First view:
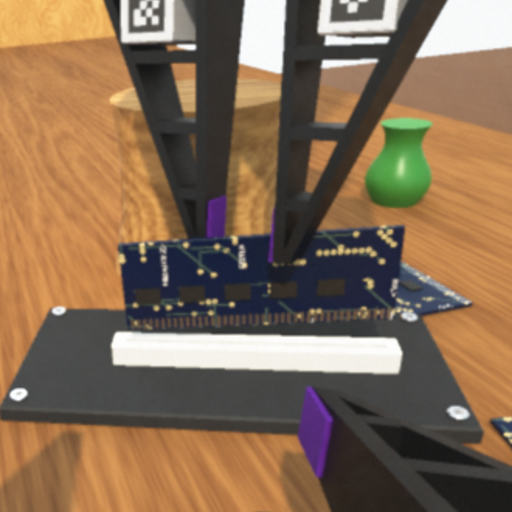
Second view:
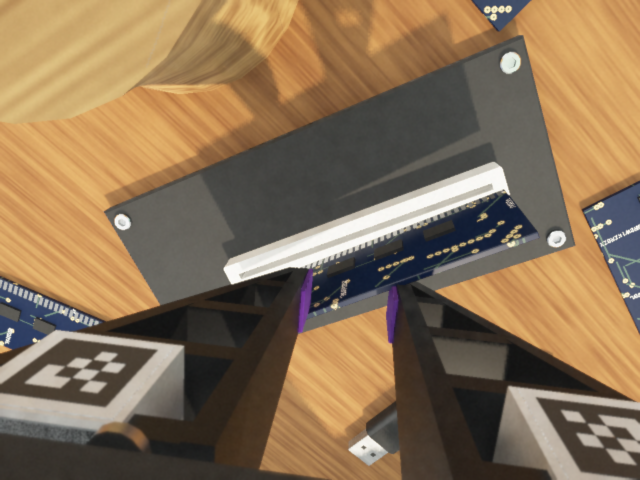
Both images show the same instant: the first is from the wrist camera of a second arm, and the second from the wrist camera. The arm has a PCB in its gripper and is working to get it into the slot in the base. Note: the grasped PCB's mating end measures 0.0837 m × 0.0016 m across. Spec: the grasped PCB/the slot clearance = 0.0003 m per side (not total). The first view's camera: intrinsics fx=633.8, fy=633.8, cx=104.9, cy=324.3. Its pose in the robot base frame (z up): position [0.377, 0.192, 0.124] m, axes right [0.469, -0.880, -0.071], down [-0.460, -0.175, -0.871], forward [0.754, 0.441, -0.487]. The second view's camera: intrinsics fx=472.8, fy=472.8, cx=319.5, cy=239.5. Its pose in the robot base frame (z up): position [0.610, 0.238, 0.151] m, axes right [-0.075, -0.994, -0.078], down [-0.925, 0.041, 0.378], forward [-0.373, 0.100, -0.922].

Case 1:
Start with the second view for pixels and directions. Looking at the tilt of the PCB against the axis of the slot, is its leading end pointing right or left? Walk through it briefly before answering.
Leading end at [364, 244]
30 mm back along its center line: [360, 296]
If it were straight, that would be at [365, 293]
The difference has a component of 4.8 px left
At about 4.19 px/mm, that's 4.8 / 4.19 = 1.1 mm
Its rear end leans asin(1.1 / 30) = 2° that way, so its leading end points right
Answer: Right
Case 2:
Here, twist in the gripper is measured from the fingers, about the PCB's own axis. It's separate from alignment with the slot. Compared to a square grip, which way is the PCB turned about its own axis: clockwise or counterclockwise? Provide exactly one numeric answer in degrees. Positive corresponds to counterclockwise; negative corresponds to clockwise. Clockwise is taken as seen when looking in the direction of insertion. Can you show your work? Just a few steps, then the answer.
Across its leading end, its midline runs from [249, 288] to [497, 193]
Square in the fingers, that would run from [233, 230] to [501, 259]
So it's rolled about 30° counterclockwise
Answer: 30
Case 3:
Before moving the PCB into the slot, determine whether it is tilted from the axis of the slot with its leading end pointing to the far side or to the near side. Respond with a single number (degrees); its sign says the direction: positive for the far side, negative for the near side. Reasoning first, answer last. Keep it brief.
Leading end at [364, 244]
30 mm back along its center line: [360, 296]
If it were straight, that would be at [365, 293]
The difference has a component of 3.0 px to the far side
At about 3.68 px/mm, that's 3.0 / 3.68 = 0.8 mm
Its rear end leans asin(0.8 / 30) = 2° that way, so its leading end points to the near side
Answer: -2
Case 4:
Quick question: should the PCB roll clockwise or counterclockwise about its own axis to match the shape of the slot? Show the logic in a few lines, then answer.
Across its leading end, its midline runs from [249, 288] to [497, 193]
Matched to the slot, that would run from [246, 283] to [499, 199]
So it's rolled about 3° counterclockwise
Answer: Clockwise
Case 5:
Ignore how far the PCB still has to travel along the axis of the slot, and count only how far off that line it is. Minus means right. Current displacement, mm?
-1.6 mm
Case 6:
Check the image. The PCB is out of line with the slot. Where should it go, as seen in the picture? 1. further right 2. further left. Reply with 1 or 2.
2
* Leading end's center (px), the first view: [256, 323]
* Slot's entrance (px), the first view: [250, 343]
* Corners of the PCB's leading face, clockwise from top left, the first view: [133, 327], [386, 316], [387, 319], [133, 330]
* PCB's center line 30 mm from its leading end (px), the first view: [256, 237]
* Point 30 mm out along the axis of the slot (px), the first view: [254, 259]
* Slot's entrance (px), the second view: [358, 234]
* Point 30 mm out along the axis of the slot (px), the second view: [358, 277]
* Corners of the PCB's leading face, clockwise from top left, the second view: [248, 286], [496, 191], [498, 196], [250, 290]
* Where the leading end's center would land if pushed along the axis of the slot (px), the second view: [363, 235]
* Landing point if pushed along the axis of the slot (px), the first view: [255, 344]
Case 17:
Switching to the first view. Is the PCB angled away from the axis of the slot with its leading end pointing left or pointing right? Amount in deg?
Right, 3°
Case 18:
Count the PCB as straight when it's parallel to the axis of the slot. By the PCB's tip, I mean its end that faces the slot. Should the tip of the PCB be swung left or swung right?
It should be swung left.
